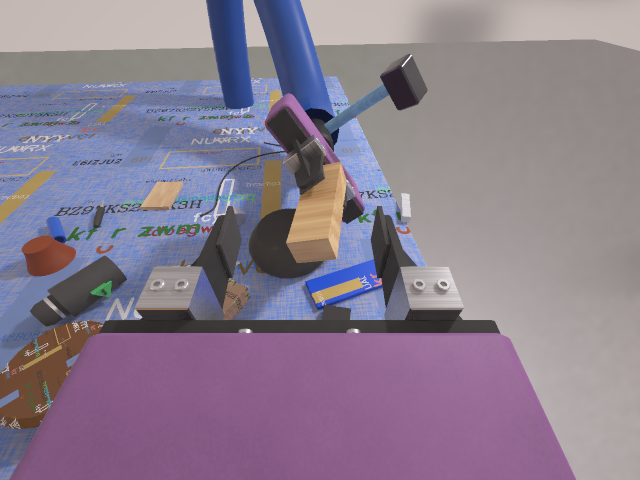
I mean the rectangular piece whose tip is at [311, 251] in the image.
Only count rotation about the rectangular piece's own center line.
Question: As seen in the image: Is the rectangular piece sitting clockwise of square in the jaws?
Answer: yes

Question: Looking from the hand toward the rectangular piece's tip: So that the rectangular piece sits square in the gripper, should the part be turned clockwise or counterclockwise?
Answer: clockwise

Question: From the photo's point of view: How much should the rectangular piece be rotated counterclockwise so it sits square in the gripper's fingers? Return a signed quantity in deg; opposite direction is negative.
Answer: 19
